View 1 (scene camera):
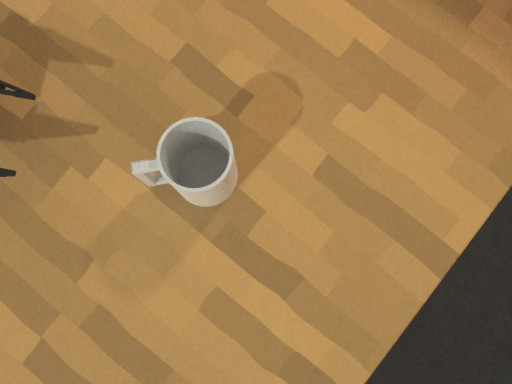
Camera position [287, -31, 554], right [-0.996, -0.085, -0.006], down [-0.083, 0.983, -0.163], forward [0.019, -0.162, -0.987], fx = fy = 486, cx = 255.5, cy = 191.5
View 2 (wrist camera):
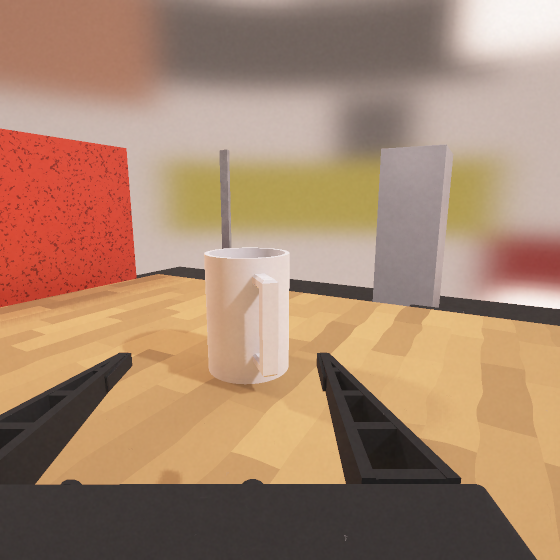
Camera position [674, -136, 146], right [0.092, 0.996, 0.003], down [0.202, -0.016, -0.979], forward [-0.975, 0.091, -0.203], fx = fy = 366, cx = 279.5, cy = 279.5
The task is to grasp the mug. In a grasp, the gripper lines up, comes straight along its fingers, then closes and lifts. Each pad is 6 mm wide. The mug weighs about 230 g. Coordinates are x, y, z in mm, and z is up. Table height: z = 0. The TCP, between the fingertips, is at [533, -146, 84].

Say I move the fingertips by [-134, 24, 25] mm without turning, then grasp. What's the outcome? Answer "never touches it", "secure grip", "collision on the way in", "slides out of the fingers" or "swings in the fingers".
never touches it

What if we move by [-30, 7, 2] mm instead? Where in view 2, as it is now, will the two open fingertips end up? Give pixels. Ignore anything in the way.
[165, 329] and [320, 329]

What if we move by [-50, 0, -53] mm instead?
[165, 410] and [297, 409]

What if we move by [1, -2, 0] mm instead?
[126, 360] and [311, 360]

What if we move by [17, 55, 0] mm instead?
[269, 373] and [469, 373]

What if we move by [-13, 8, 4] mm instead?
[159, 337] and [329, 337]

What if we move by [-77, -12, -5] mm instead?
[151, 315] and [273, 315]

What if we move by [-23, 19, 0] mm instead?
[188, 337] and [347, 337]

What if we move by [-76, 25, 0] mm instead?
[211, 306] and [333, 306]
